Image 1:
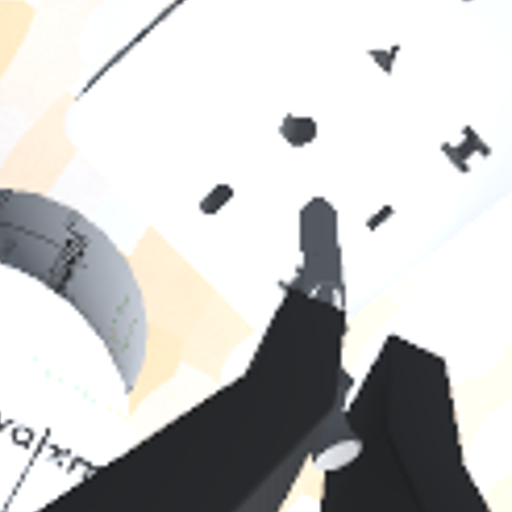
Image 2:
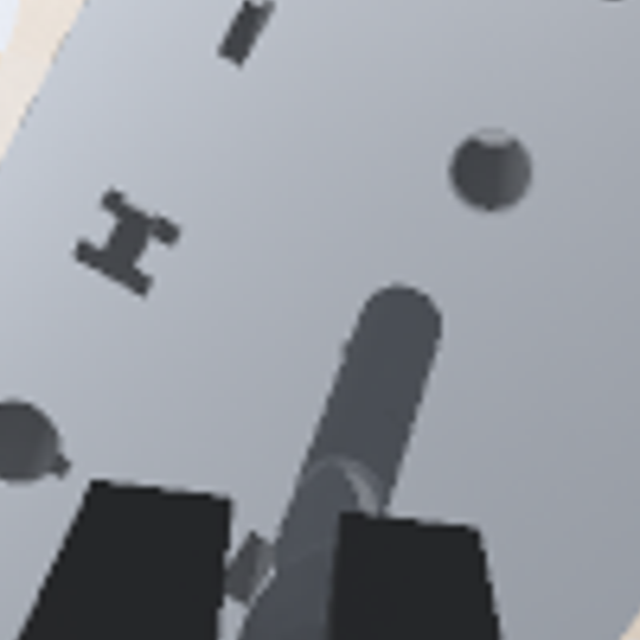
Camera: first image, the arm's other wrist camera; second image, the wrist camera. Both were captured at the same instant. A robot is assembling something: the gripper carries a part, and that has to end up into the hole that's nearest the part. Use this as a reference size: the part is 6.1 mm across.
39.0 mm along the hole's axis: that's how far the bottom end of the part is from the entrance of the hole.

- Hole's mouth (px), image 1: (298, 128)
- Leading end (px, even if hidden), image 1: (317, 213)
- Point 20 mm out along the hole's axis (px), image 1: (292, 161)
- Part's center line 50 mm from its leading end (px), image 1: (328, 354)
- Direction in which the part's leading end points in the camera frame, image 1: [-0.09, -0.54, 0.84]
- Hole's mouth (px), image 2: (491, 173)
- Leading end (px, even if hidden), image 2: (401, 323)
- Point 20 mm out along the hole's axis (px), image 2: (486, 251)
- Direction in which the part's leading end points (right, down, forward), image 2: [0.11, -0.50, 0.86]
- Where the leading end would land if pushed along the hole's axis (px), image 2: (422, 160)
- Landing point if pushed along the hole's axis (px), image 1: (326, 143)

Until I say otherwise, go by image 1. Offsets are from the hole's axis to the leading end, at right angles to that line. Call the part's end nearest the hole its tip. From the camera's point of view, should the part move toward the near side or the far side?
Toward the near side.

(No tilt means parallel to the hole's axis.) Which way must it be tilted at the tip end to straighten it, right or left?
right

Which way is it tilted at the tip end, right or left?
left
